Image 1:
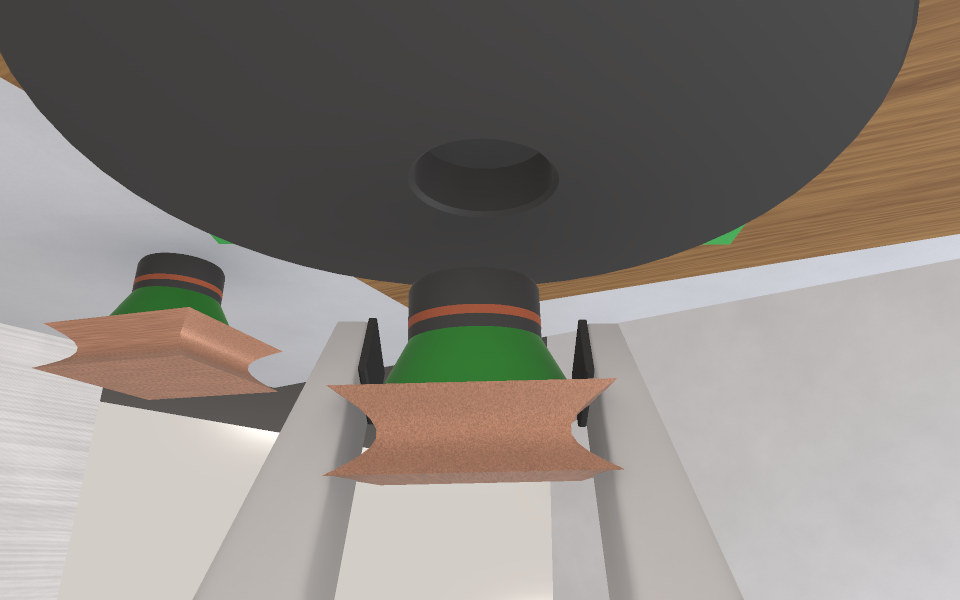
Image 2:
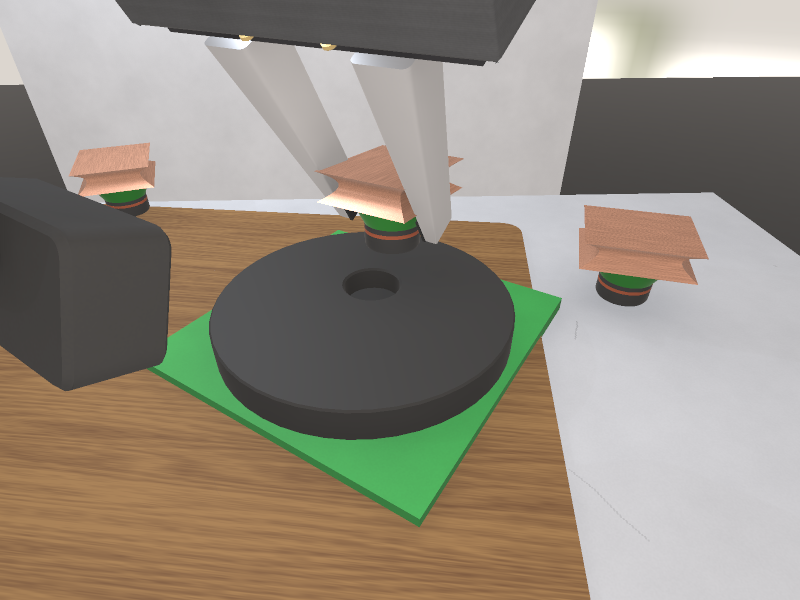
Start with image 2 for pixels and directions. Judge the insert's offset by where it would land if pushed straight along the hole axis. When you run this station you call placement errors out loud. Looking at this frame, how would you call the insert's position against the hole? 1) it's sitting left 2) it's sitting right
2
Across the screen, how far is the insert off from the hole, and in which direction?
11 mm to the right
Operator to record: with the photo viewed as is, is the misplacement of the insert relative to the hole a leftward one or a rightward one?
Rightward
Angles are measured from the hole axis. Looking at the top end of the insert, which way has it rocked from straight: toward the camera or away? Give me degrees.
Away from the camera, 4°
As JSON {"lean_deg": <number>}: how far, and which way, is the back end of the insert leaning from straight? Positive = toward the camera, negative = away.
{"lean_deg": -4}
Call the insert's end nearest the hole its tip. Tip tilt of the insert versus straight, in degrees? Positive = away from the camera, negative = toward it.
-4°
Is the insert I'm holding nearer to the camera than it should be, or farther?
It's farther than it should be.
